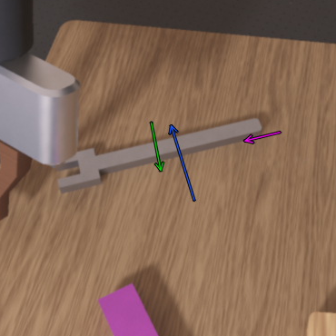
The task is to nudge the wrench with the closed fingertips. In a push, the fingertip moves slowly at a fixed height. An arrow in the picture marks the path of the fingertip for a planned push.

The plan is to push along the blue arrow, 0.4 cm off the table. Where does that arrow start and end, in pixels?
From (194, 200) to (171, 125)

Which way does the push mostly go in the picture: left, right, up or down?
up

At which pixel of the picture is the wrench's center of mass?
(151, 152)

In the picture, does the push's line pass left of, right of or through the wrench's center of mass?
Right of it

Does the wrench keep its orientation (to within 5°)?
No
